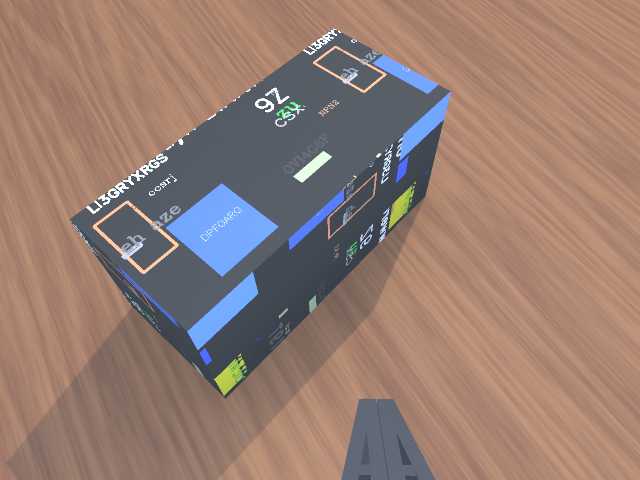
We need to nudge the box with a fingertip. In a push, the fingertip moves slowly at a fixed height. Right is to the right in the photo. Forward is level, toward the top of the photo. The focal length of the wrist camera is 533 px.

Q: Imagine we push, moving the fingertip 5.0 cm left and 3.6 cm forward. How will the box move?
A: It slides, and turns clockwise by about 15° (seen from above).
